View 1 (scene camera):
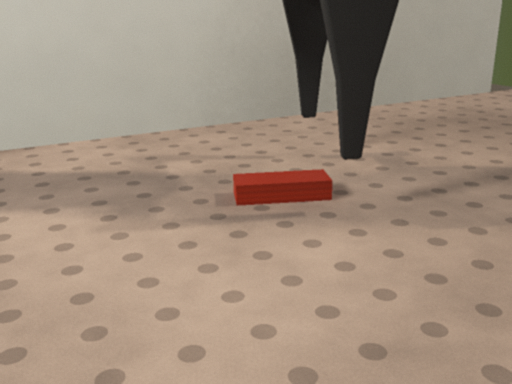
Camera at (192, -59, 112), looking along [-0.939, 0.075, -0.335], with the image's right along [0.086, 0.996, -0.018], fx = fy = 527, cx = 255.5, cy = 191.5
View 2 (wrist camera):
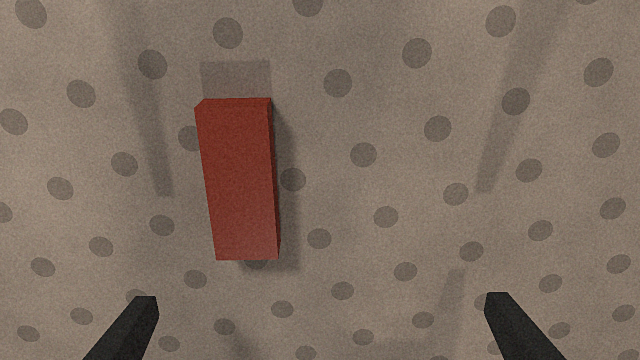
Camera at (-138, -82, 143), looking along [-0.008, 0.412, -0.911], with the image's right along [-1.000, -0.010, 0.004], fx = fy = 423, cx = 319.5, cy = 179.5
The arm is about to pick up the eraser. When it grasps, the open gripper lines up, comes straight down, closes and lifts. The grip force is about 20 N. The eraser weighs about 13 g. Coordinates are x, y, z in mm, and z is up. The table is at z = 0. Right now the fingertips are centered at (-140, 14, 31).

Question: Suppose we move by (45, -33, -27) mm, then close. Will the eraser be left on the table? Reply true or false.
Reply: false

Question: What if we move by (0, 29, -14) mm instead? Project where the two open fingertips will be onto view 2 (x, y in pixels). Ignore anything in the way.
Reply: (181, 339) and (459, 336)

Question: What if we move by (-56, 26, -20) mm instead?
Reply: (321, 323) and (592, 320)

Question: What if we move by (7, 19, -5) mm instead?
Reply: (151, 337) and (451, 334)
